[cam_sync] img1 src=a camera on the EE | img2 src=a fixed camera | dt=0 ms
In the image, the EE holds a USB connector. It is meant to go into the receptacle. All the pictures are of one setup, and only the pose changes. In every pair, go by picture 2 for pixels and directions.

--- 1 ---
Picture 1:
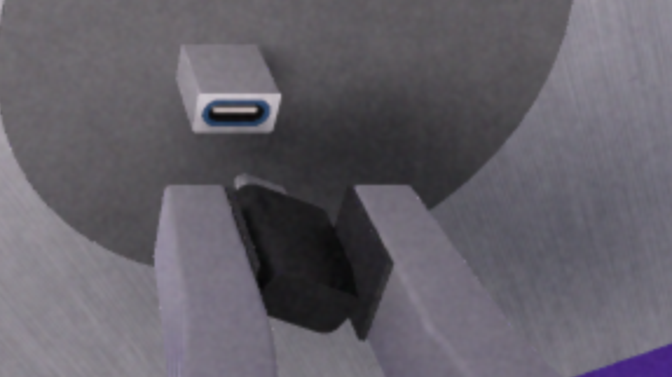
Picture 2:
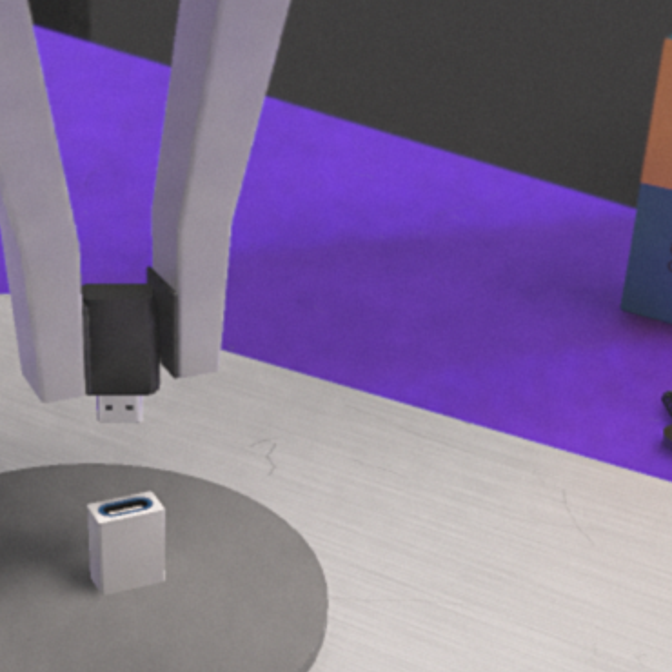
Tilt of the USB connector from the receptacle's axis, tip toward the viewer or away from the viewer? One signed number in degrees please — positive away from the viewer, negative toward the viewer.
0
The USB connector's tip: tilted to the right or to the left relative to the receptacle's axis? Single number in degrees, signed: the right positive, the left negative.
0
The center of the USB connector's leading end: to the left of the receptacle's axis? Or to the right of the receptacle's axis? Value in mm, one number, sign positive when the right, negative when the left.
-0.6
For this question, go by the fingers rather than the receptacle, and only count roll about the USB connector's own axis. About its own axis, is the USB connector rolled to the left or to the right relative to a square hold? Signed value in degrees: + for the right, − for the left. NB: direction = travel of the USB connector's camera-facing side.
-23
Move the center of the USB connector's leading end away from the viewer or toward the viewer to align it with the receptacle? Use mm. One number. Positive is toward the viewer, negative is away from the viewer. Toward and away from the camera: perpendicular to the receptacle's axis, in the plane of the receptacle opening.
1.5
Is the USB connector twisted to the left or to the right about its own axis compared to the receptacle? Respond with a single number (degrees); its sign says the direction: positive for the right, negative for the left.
-23
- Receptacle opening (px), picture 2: (125, 506)

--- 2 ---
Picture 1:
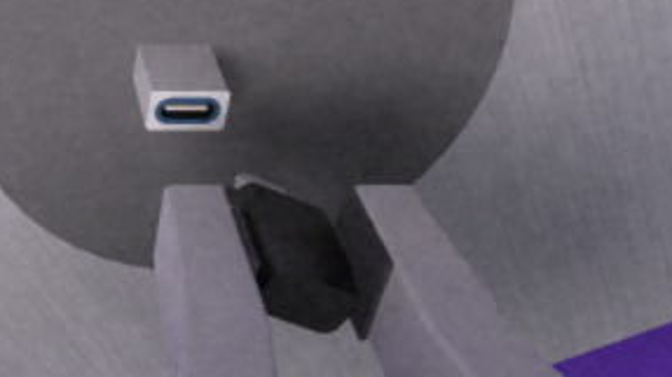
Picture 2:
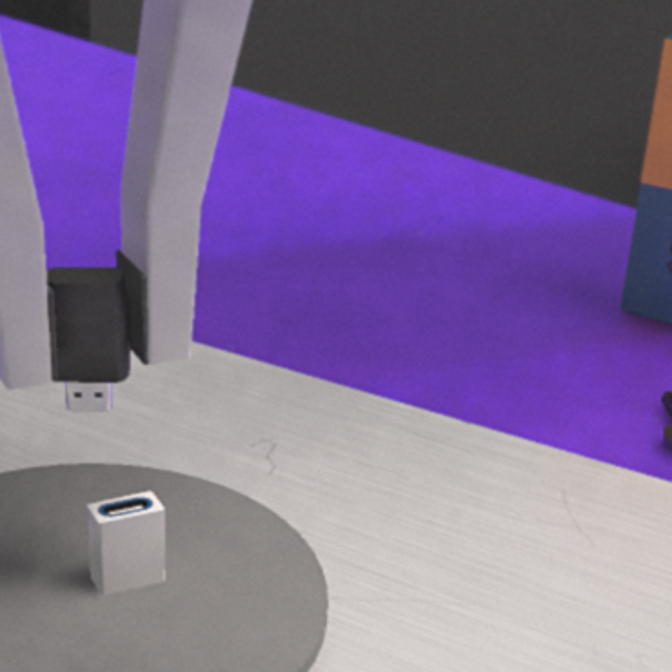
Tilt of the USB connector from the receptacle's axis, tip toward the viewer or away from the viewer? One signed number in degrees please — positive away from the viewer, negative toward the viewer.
0
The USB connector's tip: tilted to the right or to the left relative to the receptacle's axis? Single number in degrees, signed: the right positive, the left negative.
0
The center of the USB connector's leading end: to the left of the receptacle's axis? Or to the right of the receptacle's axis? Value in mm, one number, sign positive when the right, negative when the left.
-5.9
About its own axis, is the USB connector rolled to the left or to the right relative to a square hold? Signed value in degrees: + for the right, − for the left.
-24
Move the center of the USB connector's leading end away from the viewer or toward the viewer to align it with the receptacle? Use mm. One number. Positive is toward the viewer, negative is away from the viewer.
-2.8
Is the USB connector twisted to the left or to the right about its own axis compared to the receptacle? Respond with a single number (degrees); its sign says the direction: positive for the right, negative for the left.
-24
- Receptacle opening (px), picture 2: (125, 506)

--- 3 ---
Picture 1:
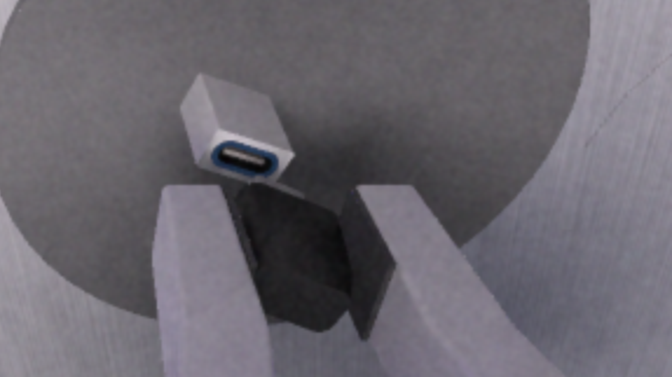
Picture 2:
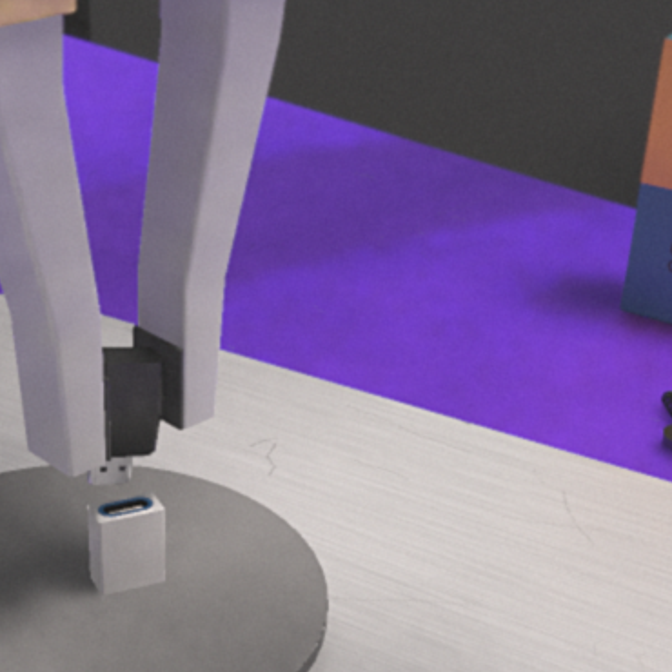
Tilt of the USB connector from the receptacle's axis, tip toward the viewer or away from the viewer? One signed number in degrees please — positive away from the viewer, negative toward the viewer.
-3
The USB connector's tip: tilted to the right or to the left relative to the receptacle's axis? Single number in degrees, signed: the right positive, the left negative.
-9
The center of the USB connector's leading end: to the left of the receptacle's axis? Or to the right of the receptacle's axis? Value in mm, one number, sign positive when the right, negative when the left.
-3.1
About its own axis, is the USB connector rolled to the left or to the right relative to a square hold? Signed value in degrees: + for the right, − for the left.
-19
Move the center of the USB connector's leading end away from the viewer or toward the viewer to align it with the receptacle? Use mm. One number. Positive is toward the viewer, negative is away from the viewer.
-1.5
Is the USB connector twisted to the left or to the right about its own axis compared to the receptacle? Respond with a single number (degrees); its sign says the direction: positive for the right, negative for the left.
0
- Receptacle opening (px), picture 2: (125, 506)

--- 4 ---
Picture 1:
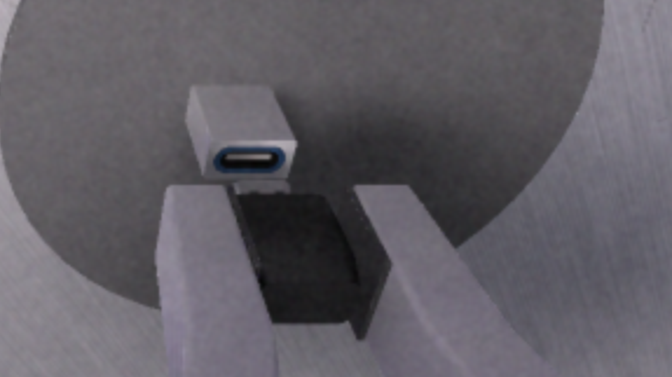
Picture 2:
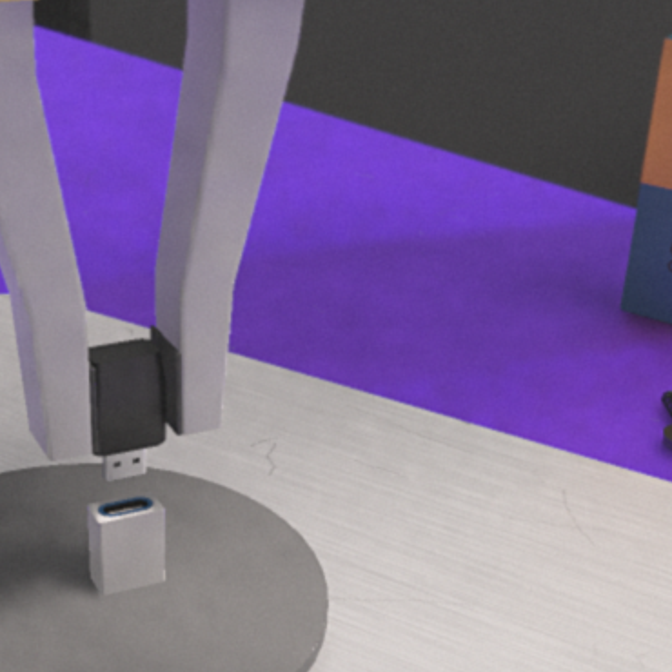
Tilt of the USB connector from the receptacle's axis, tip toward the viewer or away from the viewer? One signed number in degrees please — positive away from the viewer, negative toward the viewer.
0
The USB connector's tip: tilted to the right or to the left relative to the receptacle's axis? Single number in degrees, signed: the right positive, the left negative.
0
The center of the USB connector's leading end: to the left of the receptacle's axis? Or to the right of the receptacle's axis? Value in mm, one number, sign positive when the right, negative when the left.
0.0
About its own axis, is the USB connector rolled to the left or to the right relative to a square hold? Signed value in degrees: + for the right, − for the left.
0
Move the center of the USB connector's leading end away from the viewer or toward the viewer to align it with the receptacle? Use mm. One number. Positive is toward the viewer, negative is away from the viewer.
0.0
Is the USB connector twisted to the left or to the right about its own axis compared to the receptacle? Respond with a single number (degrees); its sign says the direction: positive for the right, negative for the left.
0
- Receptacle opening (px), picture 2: (125, 506)

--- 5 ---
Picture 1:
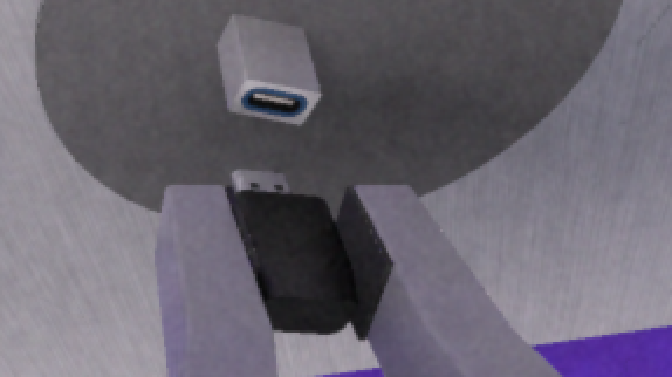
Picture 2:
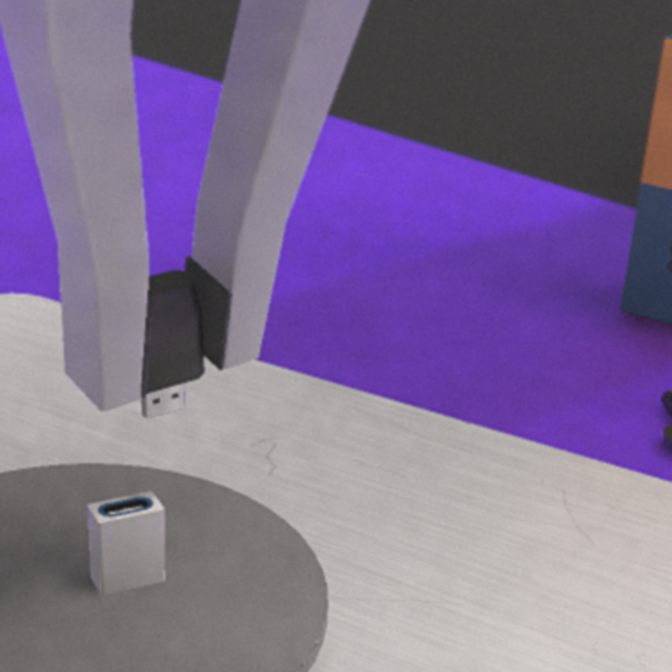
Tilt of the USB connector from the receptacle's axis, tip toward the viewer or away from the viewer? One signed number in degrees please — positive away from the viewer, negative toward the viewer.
5
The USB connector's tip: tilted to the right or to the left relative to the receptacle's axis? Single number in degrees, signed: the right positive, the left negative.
3
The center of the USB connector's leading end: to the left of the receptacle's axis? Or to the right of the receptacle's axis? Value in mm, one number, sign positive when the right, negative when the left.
7.3
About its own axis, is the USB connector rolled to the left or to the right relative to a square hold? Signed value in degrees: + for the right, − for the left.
-10
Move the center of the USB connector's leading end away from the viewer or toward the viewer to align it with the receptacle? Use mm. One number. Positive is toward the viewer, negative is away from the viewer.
0.2
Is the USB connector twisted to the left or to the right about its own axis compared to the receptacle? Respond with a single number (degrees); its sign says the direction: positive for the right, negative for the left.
2
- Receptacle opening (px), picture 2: (125, 506)

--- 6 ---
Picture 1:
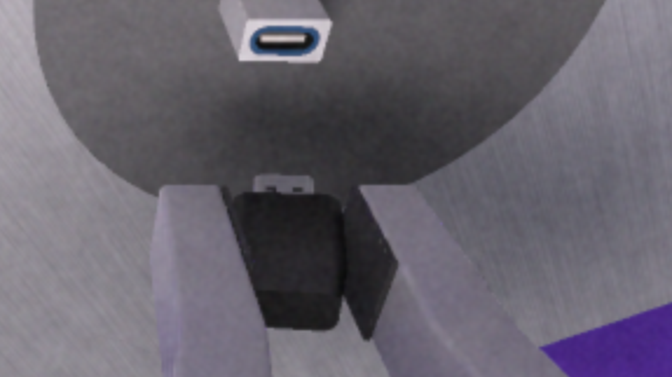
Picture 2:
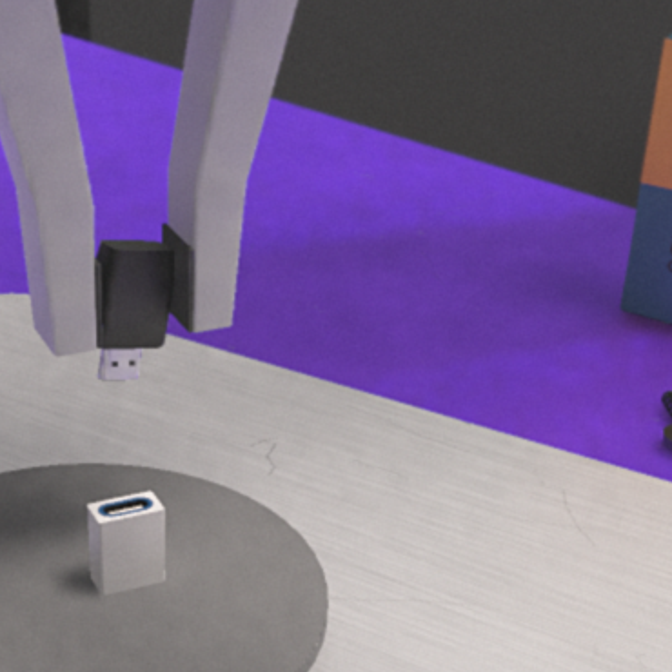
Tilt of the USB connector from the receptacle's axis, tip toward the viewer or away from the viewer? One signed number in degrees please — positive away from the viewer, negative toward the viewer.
-8
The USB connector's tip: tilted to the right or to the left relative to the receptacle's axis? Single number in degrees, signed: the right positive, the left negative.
-10
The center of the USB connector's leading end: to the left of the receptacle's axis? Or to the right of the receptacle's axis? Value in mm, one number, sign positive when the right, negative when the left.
-0.8
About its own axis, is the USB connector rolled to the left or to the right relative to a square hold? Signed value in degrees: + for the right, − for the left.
8
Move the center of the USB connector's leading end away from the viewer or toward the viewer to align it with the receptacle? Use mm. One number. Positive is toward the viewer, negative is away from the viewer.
11.0
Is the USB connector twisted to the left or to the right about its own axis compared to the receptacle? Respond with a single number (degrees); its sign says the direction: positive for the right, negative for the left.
8
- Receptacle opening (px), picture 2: (125, 506)
